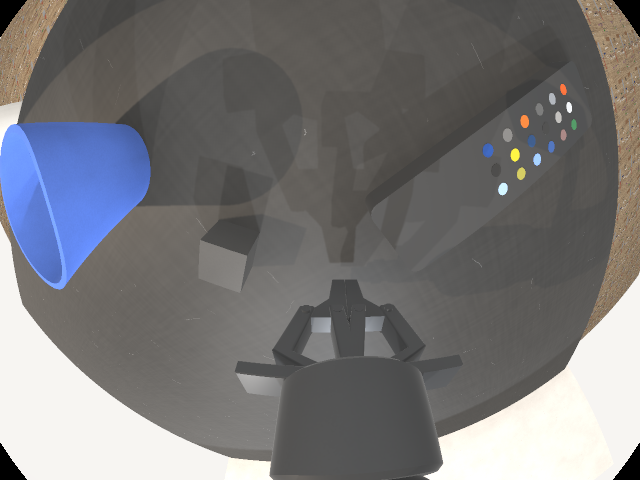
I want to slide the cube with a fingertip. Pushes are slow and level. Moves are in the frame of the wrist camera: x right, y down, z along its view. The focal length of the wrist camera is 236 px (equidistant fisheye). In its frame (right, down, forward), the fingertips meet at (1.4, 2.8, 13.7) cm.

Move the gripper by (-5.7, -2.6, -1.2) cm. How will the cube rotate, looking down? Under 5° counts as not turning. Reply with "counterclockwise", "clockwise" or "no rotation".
counterclockwise

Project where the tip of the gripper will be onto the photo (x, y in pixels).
(242, 242)

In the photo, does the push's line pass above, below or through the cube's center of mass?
Above it
